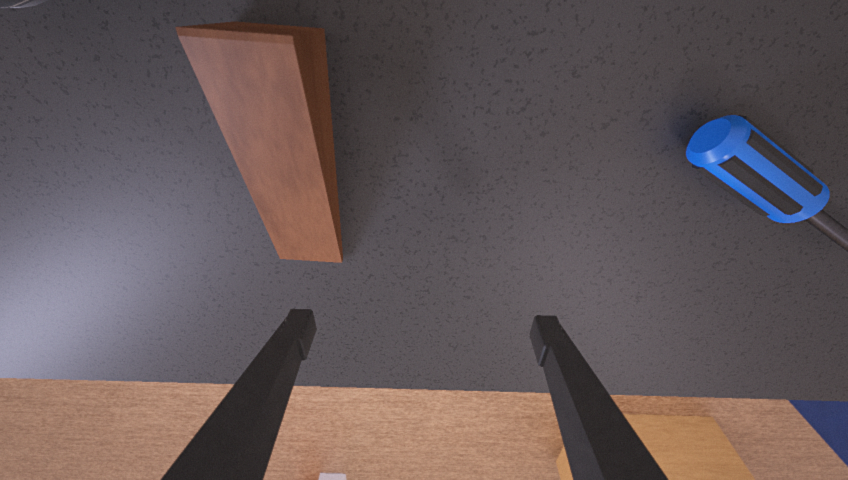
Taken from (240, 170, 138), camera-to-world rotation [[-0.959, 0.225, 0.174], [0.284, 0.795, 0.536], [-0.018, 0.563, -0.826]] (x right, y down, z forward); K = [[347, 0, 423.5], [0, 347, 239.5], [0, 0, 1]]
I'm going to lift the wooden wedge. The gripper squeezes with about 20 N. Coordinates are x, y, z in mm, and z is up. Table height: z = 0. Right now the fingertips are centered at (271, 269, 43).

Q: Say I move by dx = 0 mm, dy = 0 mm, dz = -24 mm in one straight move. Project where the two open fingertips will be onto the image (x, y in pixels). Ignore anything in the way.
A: (329, 279) and (518, 284)

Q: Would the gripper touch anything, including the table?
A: No

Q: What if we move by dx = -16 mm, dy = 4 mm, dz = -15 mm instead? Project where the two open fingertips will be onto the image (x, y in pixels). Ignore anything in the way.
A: (361, 292) and (561, 297)

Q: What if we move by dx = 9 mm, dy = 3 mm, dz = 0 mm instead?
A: (297, 329) and (508, 334)

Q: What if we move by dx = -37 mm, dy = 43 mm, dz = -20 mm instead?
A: (434, 333) and (608, 338)

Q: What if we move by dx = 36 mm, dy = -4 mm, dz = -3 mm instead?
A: (234, 324) and (441, 330)

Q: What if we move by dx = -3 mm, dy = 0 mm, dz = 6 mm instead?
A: (317, 329) and (541, 335)

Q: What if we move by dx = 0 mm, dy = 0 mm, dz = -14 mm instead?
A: (324, 294) and (523, 300)

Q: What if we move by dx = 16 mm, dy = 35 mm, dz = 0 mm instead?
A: (318, 377) and (505, 382)
